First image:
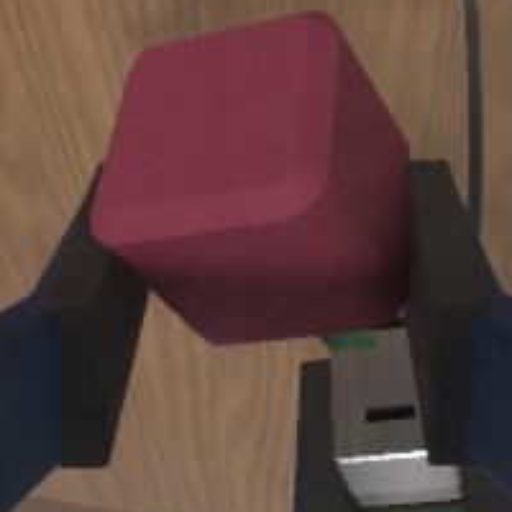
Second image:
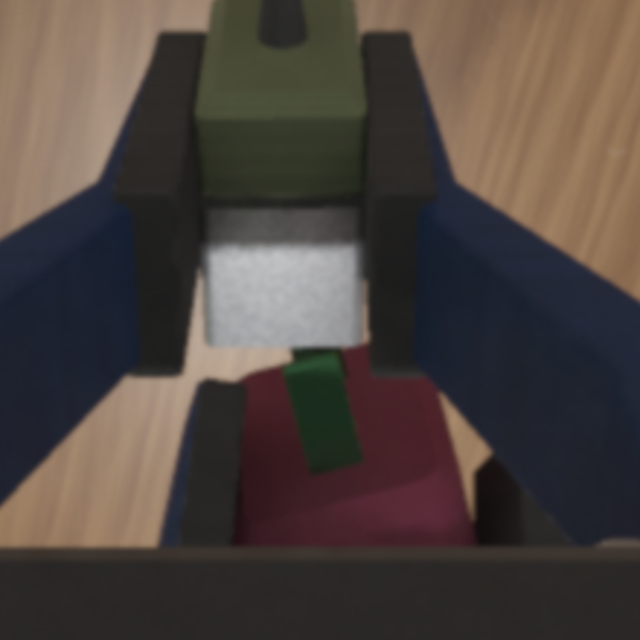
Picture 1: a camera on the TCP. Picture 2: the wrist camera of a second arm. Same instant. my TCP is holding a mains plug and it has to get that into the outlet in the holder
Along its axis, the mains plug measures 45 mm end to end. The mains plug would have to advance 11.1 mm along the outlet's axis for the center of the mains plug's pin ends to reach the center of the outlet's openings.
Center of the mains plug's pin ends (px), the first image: x=357, y=299
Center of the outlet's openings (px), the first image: x=387, y=366
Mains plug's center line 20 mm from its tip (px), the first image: x=298, y=224
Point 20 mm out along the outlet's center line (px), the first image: x=363, y=295
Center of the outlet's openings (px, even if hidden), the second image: x=284, y=266
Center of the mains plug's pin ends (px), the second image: x=303, y=318
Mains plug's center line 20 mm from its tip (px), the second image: x=337, y=448
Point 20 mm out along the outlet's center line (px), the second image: x=286, y=409
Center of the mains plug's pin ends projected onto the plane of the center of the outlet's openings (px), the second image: x=303, y=239
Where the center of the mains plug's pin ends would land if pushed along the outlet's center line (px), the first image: x=370, y=338
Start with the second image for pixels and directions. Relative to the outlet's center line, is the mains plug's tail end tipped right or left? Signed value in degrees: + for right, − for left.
+11.6
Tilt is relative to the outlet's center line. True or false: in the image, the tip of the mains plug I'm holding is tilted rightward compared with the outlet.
False
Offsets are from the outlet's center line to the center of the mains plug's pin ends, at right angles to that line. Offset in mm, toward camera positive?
-4.3 mm
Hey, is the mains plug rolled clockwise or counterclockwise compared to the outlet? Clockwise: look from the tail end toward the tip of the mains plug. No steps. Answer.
Clockwise
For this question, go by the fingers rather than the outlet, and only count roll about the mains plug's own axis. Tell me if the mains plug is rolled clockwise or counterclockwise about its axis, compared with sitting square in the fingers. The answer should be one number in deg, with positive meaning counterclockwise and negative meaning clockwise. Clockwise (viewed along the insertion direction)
-5.6
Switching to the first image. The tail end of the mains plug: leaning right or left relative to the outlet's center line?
Left
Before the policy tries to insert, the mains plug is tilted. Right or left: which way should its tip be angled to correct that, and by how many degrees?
Left, 11.3 degrees
